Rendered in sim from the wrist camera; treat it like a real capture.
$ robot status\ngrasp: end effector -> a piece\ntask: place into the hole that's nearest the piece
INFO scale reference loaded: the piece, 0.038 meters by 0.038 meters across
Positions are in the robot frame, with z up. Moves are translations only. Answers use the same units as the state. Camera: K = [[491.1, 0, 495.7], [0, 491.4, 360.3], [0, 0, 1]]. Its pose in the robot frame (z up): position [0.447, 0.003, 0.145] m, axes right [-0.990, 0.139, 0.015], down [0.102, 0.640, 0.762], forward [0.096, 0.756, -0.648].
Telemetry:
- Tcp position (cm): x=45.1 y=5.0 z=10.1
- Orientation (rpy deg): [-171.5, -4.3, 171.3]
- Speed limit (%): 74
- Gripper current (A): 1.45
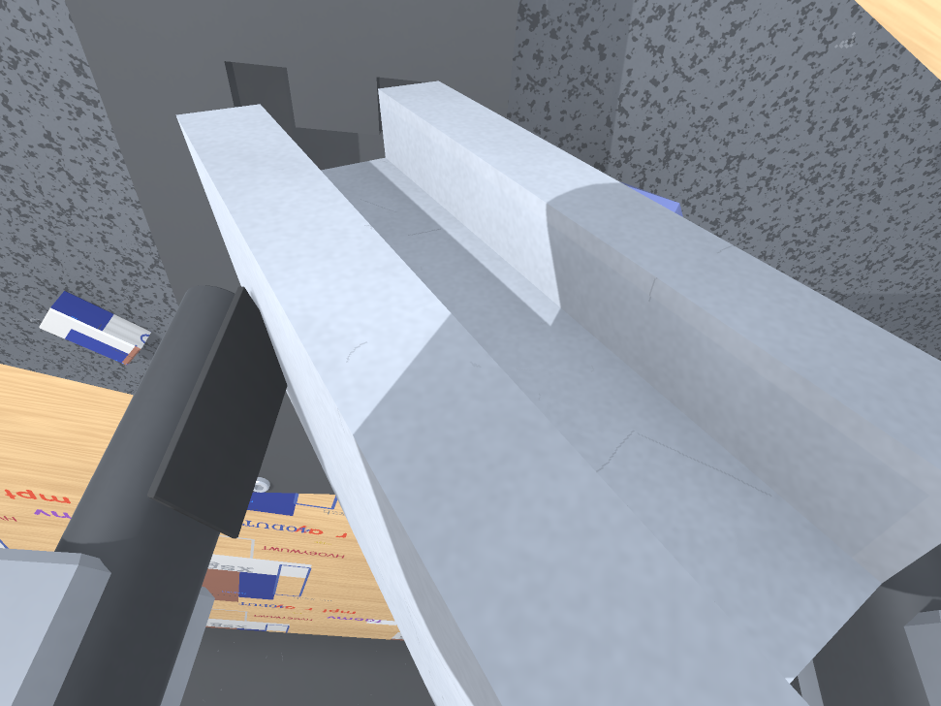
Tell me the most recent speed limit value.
74%

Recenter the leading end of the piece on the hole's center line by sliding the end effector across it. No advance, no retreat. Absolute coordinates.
x=45.7 y=5.1 z=10.1

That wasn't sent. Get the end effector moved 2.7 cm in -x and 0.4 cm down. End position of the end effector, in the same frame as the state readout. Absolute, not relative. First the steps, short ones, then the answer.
Now at x=45.1 y=5.0 z=10.1
Move by x=-2.7 y=0.0 z=-0.4
x: 45.1 - 2.7 = 42.4
y: 5.0 + 0.0 = 5.0
z: 10.1 - 0.4 = 9.7
=> x=42.4 y=5.0 z=9.7
